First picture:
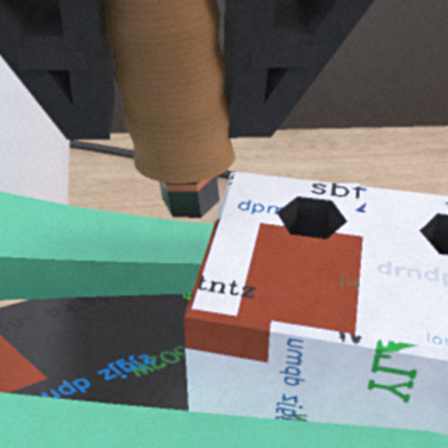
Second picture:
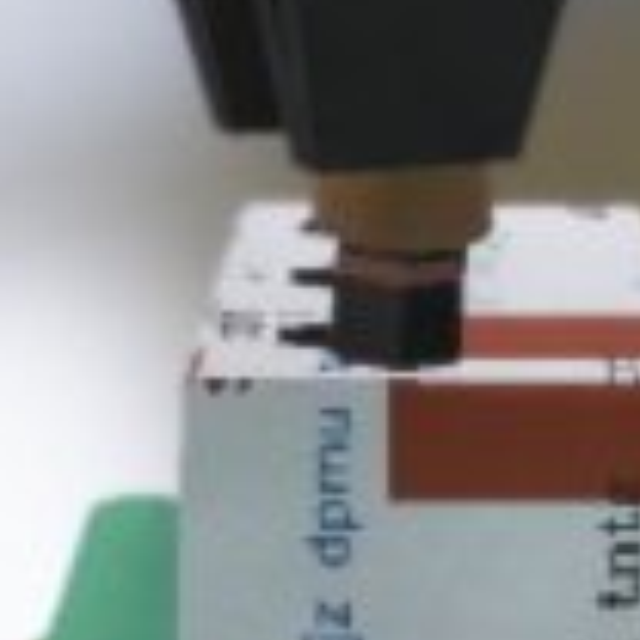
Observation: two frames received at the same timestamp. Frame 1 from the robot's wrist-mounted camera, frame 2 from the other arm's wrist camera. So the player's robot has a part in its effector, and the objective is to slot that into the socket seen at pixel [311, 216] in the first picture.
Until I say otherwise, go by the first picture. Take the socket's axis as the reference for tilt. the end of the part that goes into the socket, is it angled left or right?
right
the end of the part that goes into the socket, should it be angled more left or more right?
left
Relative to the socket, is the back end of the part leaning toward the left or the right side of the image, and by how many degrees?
Toward the left side, 5.3 degrees
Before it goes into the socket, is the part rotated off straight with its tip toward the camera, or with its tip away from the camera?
It's rotated with its tip away from the camera.
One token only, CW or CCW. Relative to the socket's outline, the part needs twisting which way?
CW
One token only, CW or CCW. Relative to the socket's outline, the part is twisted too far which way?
CCW
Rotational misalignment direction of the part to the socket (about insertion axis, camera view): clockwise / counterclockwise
counterclockwise
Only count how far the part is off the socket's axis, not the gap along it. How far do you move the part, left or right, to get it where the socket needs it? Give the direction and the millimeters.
12.8 mm right
